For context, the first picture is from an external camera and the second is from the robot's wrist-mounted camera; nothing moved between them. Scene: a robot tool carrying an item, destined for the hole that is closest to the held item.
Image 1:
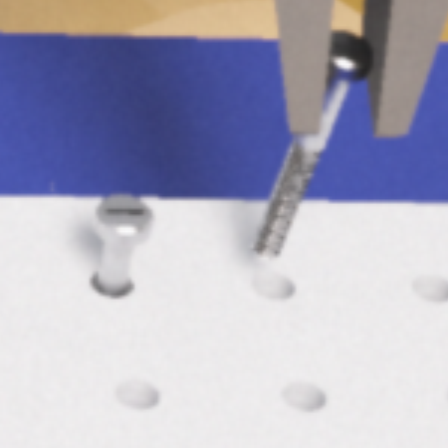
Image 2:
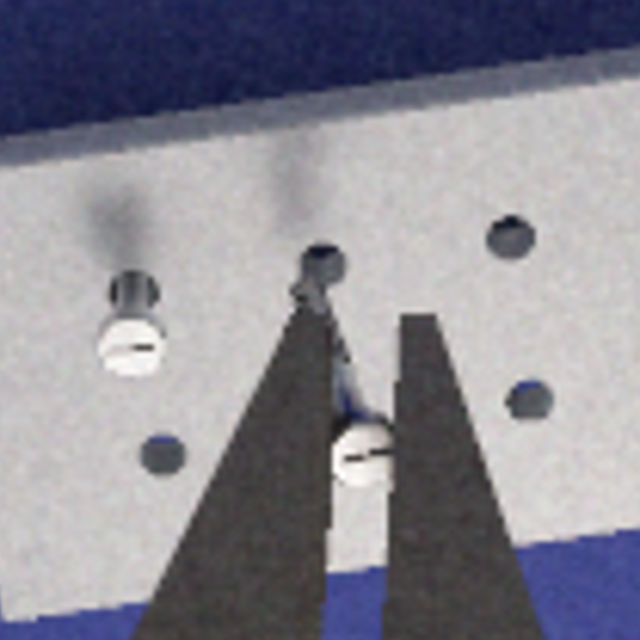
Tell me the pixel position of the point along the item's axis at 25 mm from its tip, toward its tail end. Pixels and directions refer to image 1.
[346, 48]
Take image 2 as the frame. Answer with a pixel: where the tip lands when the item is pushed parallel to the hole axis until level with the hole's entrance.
[304, 265]
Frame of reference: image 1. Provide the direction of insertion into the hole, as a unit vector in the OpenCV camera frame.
[-0.10, 0.77, 0.64]
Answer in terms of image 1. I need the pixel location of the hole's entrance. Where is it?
[273, 286]
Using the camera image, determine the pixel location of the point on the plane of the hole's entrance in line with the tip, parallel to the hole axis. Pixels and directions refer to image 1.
[258, 284]
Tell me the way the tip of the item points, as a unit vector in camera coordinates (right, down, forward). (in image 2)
[-0.21, -0.35, 0.91]
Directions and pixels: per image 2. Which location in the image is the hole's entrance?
[322, 266]
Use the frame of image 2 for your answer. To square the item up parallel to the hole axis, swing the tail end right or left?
Left
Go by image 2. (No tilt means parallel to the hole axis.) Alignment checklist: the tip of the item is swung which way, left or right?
left
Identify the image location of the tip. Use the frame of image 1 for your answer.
[265, 250]
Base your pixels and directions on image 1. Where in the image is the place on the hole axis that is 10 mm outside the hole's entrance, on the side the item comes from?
[291, 206]
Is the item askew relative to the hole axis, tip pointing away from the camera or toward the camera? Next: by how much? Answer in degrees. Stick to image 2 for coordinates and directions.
Toward, 1°
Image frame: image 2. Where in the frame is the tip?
[306, 290]
